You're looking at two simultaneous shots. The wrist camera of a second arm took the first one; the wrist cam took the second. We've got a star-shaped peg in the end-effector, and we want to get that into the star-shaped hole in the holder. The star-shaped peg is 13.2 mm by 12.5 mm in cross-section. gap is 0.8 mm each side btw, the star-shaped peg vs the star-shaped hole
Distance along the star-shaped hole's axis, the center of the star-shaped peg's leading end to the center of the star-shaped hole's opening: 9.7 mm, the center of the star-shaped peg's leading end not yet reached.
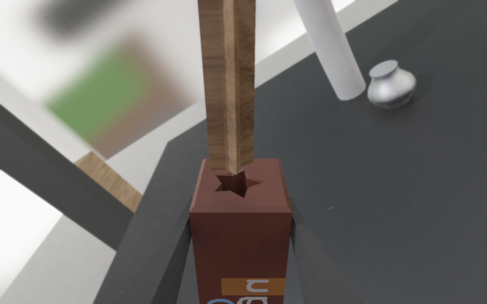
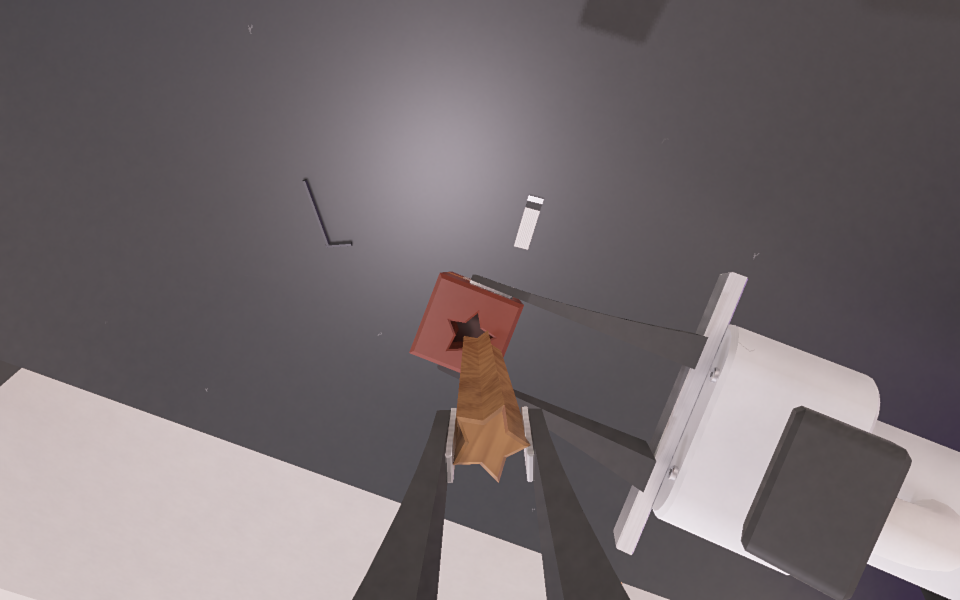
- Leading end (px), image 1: [230, 163]
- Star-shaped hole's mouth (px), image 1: [235, 181]
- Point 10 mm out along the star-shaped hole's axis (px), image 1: [235, 155]
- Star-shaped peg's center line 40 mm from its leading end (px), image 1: [225, 17]
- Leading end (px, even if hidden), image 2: [480, 349]
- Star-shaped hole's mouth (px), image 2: [469, 336]
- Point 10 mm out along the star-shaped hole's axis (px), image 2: [467, 339]
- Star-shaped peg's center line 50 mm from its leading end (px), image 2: [483, 383]
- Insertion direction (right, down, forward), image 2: [0.02, -0.06, 1.00]
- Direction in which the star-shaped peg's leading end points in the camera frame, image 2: [-0.02, -0.08, 1.00]
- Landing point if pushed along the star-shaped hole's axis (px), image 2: [480, 345]
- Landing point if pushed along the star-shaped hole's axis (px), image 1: [231, 190]
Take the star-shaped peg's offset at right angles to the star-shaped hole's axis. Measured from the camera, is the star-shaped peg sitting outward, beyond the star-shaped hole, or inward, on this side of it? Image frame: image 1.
Inward
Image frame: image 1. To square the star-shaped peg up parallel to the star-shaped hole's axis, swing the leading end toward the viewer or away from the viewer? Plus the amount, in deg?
Toward, 2.5°
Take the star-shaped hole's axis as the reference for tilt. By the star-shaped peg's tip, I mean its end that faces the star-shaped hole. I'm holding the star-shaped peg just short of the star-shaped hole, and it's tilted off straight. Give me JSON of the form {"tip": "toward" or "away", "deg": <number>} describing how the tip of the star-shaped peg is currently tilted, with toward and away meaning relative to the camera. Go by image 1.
{"tip": "away", "deg": 2.5}
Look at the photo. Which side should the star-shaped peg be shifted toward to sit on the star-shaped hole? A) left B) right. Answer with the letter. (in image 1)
B
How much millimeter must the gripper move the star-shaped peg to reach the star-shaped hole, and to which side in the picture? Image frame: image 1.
2 mm to the right
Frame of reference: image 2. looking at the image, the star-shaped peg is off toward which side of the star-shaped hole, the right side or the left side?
the right side
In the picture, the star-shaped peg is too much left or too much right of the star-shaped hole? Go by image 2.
Too much right
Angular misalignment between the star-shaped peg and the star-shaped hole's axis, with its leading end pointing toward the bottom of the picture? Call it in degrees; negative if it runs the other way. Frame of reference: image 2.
-1.2
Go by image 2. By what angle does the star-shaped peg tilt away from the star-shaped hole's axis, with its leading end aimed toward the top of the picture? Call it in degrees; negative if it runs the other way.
1.2
